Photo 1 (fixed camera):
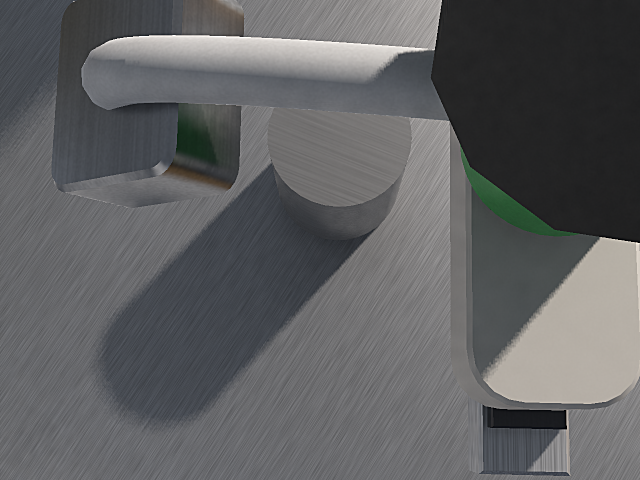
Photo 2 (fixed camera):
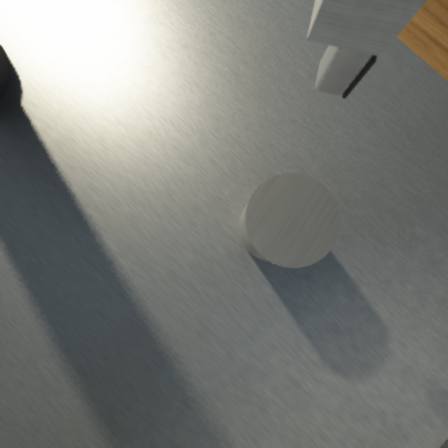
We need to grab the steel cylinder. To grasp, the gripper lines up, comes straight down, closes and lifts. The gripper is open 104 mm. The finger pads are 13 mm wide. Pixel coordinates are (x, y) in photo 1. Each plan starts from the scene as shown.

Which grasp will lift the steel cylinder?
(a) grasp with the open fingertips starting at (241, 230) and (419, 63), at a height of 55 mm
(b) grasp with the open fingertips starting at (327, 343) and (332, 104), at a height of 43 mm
(a)
